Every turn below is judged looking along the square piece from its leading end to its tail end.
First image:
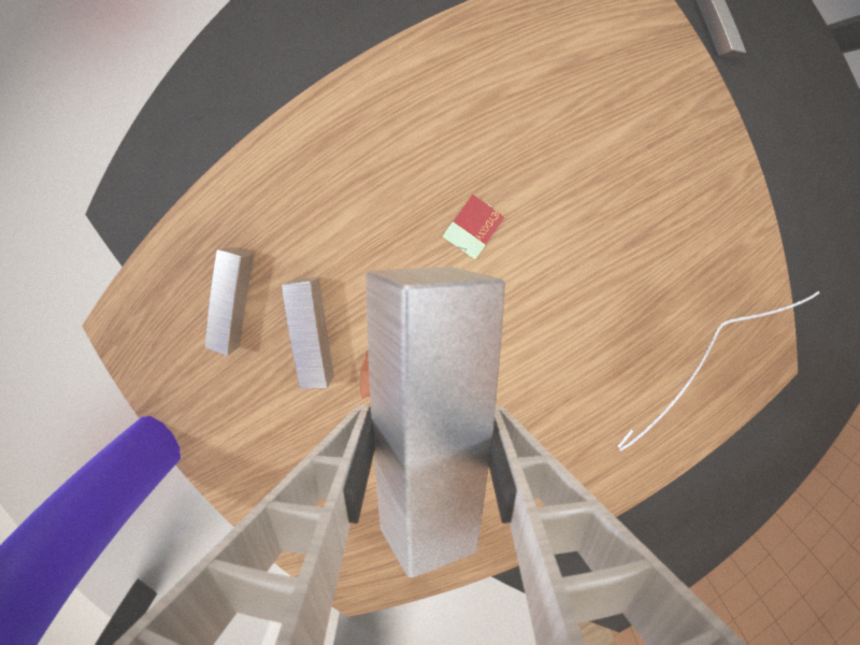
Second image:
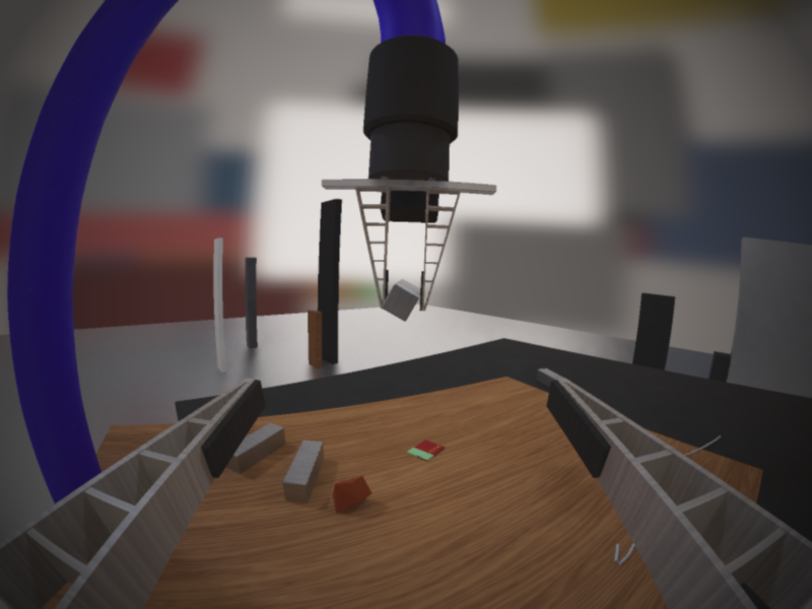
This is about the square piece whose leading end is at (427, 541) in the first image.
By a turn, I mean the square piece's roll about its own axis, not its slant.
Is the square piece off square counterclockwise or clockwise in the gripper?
clockwise
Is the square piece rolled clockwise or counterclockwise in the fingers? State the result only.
clockwise
